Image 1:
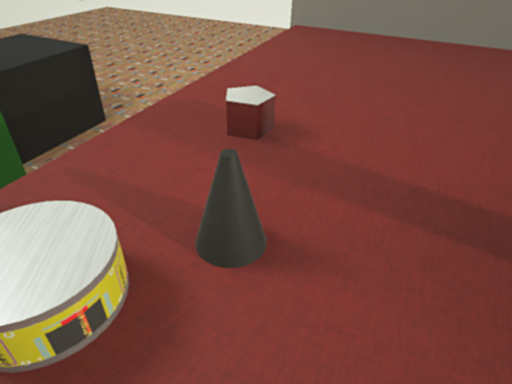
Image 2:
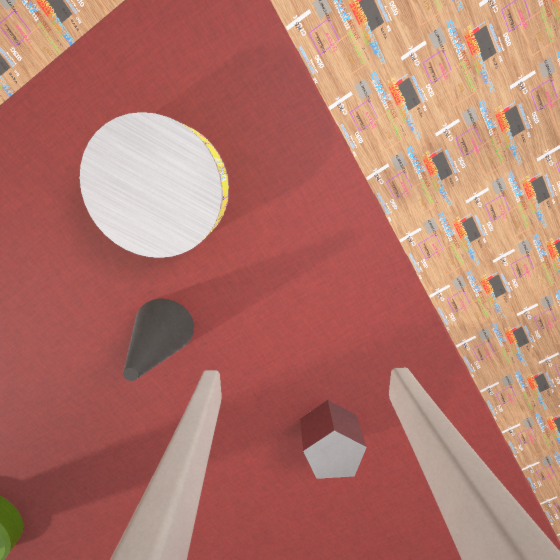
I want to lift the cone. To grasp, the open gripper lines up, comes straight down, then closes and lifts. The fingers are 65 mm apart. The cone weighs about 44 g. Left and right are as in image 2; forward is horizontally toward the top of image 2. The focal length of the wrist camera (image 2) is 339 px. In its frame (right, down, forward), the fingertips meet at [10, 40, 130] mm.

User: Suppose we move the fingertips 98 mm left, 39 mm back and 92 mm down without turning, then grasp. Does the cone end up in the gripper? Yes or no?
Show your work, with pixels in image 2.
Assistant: Open fingertips: [100, 352] and [196, 350]
Their height above the table: 45 mm
Way in: clear.
The fingers overlap it by 22 mm from their tips.
Width at the pads: 21 mm
Once gripped, the pads press on it about 15° from head-on.
Weight: about 44 g
Center of mass: [156, 338], 3 mm horizontally from the middle of where it's gripped
The pads can hold that.
Answer: Yes

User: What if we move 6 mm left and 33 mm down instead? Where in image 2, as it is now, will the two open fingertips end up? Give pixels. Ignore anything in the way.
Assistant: [219, 343] and [356, 341]

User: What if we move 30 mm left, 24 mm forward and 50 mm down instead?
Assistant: [174, 283] and [304, 282]
